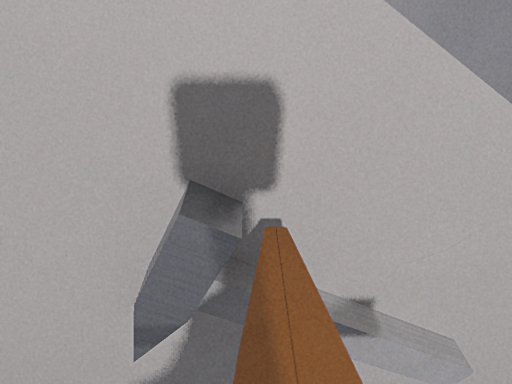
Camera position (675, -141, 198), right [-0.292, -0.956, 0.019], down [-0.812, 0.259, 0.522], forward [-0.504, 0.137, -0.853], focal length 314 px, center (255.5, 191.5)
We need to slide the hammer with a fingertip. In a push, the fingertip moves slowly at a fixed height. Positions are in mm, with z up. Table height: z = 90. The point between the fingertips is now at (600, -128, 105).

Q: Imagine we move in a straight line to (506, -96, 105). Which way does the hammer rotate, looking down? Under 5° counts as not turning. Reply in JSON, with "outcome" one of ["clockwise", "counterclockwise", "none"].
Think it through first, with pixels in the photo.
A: The push goes from (275, 232) to (264, 375).
In the photo, it goes mostly down.
The center of mass is at (199, 277). Projected to the push's height, it's at (197, 283).
The push's line passes right of the center of mass.
Pushing down, right of the center of mass, turns it clockwise.
Answer: {"outcome": "clockwise"}
